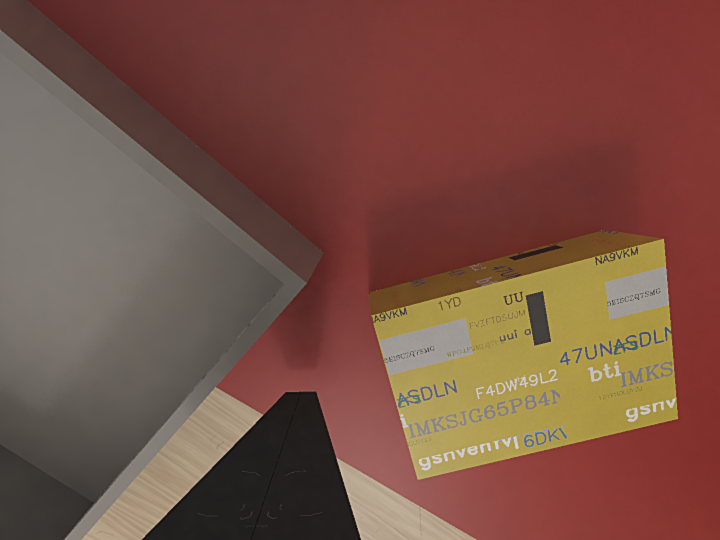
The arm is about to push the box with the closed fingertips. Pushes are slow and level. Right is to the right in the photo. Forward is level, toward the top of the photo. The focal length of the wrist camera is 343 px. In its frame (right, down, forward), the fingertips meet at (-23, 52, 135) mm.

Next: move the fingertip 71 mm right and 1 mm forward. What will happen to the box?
It slides, and turns counterclockwise by about 20° (seen from above).
